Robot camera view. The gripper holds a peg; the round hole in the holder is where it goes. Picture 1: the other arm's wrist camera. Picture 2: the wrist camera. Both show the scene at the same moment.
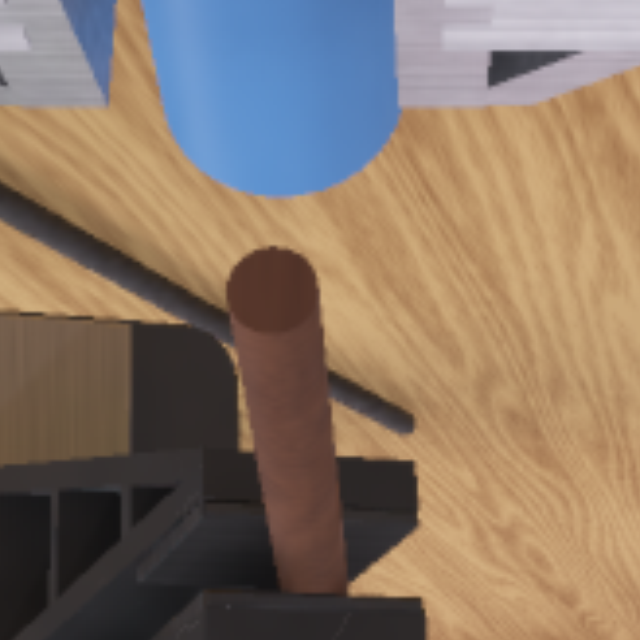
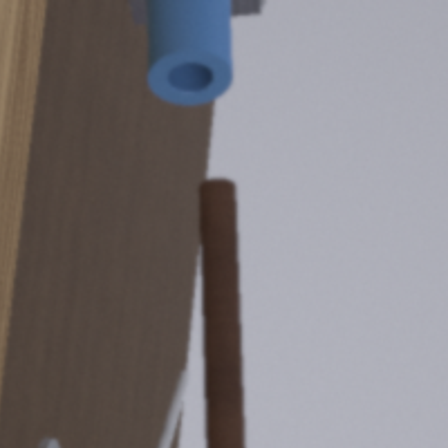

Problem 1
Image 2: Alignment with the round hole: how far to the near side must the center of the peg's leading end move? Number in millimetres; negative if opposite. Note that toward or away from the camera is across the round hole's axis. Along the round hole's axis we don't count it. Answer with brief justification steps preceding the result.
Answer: Image 2: tip at [217, 188], round hole at [190, 78]
Image 1: tip at [272, 289], round hole at [283, 85]
Let g be the gap along the axis, d the offset away from image 2's camera, and s the offset to the right in image 2
s ≈ 3.0 mm
In image 2 it looks 12.4 mm out along the axis: 0.81 g + 0.59 d - 0.01 s = 12.4
In image 1 it looks -1.7 mm across the axis (right is positive): 1.0 d - 0.06 s = -1.7
Solving: g = 16.5 mm, d = -1.5 mm
So: -1.5
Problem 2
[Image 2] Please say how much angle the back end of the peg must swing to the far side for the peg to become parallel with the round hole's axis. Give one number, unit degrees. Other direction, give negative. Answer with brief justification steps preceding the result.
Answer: If it were straight, the peg would be seen about 59° from end-on
It's seen about 59° from end-on
Its back end leans 59 - 59 = 0°
So: 0
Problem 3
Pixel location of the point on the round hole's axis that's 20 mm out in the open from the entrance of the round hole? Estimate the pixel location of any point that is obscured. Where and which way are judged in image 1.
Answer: [303, 259]
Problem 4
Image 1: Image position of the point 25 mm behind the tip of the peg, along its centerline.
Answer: [295, 452]
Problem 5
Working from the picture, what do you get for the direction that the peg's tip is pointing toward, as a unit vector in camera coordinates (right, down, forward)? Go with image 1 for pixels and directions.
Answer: [0.00, -0.52, -0.86]
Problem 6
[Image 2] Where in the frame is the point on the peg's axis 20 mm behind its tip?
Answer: [222, 340]
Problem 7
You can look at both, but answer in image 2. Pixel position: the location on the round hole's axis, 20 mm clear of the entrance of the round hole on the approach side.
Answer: [194, 221]
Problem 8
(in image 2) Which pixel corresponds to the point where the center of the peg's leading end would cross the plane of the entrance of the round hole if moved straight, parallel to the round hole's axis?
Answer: [213, 70]
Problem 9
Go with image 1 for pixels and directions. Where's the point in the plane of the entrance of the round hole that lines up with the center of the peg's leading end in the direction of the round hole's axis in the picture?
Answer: [252, 147]
